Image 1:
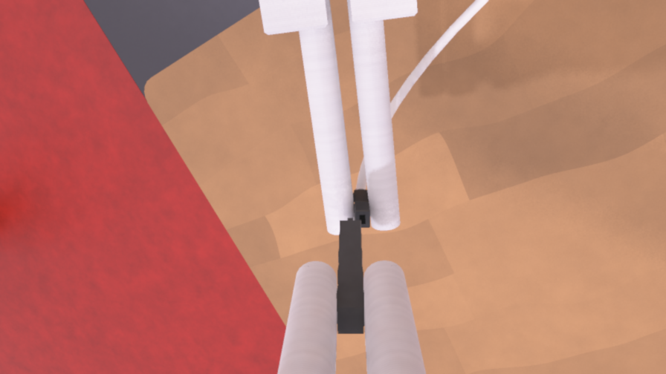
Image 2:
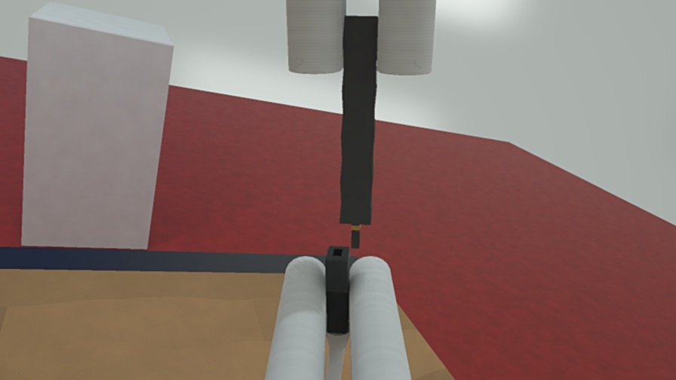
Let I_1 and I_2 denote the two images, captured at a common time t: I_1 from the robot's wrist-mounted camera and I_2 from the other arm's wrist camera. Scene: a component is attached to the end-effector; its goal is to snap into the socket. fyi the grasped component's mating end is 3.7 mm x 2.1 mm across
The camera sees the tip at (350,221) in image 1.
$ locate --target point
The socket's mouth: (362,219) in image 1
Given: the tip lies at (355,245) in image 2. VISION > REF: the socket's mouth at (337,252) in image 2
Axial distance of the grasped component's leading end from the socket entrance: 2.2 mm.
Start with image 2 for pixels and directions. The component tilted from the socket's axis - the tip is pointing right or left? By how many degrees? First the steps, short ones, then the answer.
Tip at (355,245)
50 mm back along its center line: (361,47)
If it were straight, that would be at (358,48)
The difference has a component of 3.3 px right
At about 4.4 px/mm, that's 3.3 / 4.4 = 0.7 mm
Its rear end leans asin(0.7 / 50) = 1° that way, so its tip points left
=> 1° left

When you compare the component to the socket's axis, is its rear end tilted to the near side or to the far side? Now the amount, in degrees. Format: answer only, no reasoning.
5° to the far side

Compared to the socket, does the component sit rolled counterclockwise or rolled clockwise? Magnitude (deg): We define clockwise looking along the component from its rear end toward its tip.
0°

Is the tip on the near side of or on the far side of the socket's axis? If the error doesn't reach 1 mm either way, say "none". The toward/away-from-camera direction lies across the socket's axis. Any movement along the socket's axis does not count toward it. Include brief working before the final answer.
Image 2: tip at (355,245), socket at (337,252)
Image 1: tip at (350,221), socket at (362,219)
Let g be the gap along the axis, d the offset away from image 2's camera, and s the offset to the right in image 2
s ≈ 4.7 mm
In image 2 it looks 1.6 mm out along the axis: 0.87 g + 0.49 d - 0.01 s = 1.6
In image 1 it looks 0.5 mm out along the axis: 0.41 g + 0.91 d + 0.01 s = 0.5
Solving: g = 2.2 mm, d = -0.5 mm
=> none
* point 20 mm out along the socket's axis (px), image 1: (364,242)
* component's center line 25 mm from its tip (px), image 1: (350,257)
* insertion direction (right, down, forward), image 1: [0.03, -0.34, 0.94]
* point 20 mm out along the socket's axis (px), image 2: (337,181)
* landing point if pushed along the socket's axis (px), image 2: (355,253)
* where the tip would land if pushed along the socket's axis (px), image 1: (350,219)
